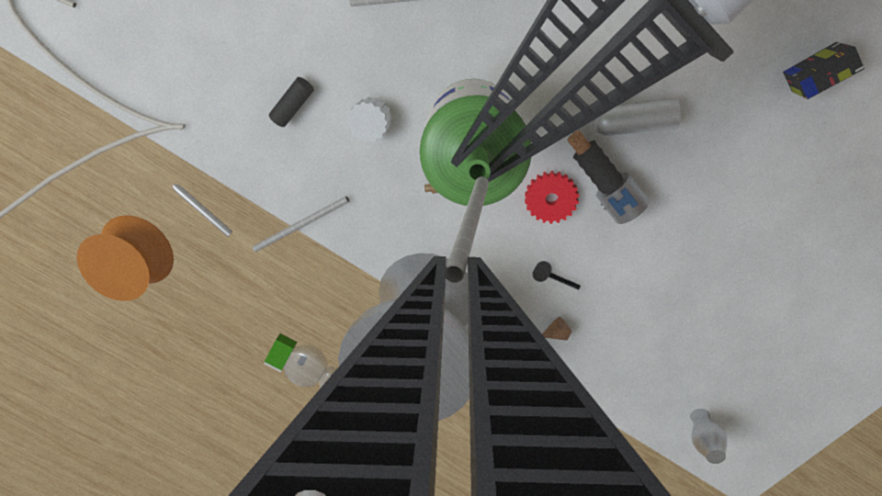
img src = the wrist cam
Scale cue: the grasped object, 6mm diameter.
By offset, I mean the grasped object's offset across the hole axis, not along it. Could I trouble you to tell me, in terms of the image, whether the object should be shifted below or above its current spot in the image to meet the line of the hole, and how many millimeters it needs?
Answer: Above, 5 mm
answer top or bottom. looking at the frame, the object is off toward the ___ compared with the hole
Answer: bottom
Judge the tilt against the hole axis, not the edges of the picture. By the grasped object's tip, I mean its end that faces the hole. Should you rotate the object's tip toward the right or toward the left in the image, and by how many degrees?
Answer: Toward the left, 7°
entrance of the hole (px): [477, 172]
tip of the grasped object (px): [482, 183]
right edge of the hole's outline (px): [486, 172]
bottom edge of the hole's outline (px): [477, 180]
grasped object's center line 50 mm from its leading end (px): [471, 219]
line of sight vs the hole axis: 14°
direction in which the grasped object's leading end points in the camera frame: [0.14, -0.36, 0.92]
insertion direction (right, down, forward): [0.03, -0.36, 0.93]
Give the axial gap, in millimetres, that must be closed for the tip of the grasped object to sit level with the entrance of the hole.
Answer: Can't tell exactly when looking along the axis: about 0 to 22 mm. A side view would settle it.
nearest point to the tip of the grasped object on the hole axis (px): [477, 173]
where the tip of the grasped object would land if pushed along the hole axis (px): [481, 181]
